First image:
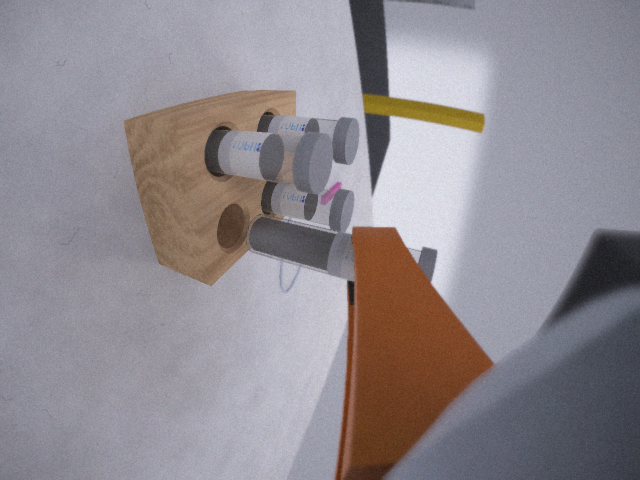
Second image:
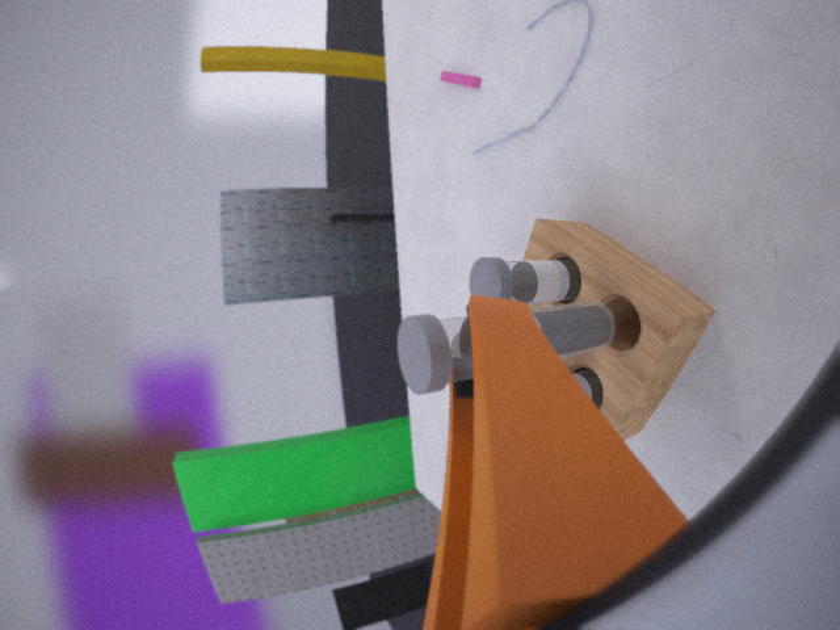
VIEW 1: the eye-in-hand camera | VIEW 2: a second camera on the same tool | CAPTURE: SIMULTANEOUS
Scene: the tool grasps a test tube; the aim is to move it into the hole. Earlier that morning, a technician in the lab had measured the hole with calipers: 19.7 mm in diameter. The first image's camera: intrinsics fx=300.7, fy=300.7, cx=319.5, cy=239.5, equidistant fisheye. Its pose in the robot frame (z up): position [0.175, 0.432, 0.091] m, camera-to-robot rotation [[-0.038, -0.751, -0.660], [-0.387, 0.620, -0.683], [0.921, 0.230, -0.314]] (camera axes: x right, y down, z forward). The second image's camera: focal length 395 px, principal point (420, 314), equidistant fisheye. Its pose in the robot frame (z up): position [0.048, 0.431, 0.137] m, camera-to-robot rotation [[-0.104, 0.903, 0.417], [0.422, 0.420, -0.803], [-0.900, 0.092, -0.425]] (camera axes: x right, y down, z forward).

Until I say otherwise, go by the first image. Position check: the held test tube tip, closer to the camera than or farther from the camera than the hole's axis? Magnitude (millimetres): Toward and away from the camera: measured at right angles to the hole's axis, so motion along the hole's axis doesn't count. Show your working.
The first image: leading end at (256, 232), hole at (234, 227)
The second image: leading end at (598, 325), hole at (616, 325)
Let g be the gap along the axis, d the offset away from the first image's camera, and s the offset downward in the first image
s ≈ 0.1 mm
In the first image it looks 9.3 mm out along the axis: 0.82 g + 0.57 d = 9.3
In the second image it looks -1.4 mm across the axis (down is positive): -0.99 d - 0.16 s = -1.4
Solving: g = 10.4 mm, d = 1.4 mm
Final answer: Farther, 1.4 mm
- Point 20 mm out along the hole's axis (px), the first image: (274, 237)
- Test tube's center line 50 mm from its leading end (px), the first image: (374, 263)
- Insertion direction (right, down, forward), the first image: [-0.92, -0.23, 0.31]
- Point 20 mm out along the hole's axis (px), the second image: (581, 332)
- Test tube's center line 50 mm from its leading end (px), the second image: (482, 345)
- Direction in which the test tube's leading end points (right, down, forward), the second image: [0.90, -0.09, 0.42]
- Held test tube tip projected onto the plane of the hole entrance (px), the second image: (615, 322)
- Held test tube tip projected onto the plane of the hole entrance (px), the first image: (236, 227)
